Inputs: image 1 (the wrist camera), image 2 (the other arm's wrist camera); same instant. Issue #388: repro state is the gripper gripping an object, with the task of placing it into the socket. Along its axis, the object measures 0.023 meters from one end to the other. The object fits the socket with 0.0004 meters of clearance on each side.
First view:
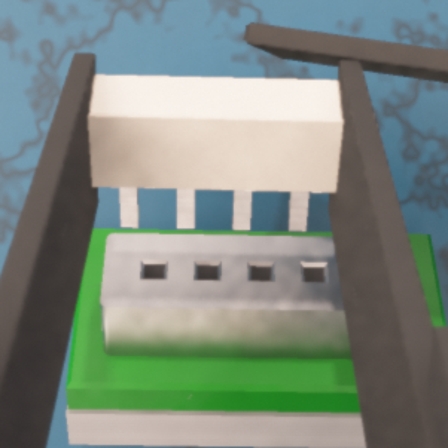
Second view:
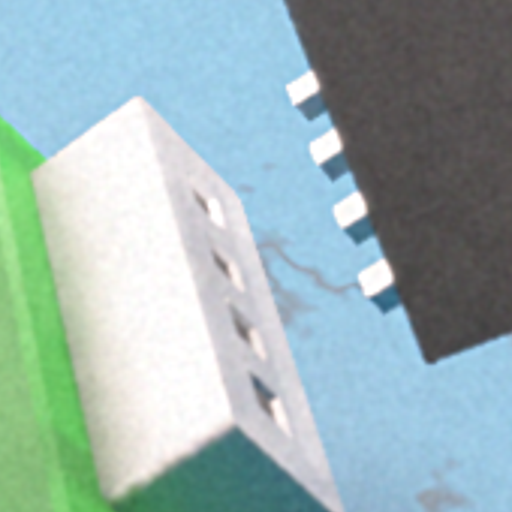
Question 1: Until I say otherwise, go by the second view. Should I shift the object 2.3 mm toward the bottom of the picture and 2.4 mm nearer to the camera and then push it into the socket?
Yes. It's already straight, so go ahead.
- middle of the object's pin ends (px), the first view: [213, 223]
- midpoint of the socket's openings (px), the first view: [234, 270]
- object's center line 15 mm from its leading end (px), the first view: [215, 142]
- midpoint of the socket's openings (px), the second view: [235, 296]
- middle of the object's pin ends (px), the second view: [333, 194]
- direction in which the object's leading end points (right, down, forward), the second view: [-0.80, 0.52, 0.30]
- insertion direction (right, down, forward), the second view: [-0.78, 0.54, 0.33]
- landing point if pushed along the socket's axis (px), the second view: [225, 267]
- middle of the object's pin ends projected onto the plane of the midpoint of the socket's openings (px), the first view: [212, 271]

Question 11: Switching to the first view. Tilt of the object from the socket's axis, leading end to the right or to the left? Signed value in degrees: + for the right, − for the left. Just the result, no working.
0
